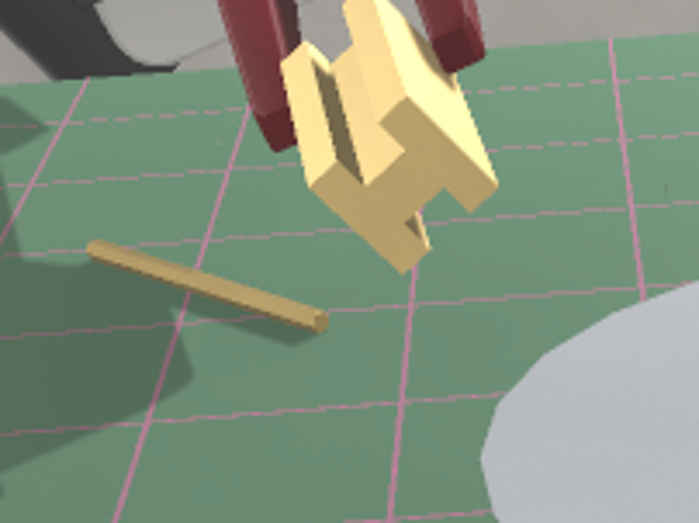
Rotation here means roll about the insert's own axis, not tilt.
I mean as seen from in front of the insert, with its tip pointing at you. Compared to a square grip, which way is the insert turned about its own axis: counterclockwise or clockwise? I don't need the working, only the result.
Counterclockwise
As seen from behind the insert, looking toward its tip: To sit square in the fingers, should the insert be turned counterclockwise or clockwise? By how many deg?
Counterclockwise, 19°
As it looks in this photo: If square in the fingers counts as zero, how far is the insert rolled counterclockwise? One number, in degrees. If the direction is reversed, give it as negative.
19
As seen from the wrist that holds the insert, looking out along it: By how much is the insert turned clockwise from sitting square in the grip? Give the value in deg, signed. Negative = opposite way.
19
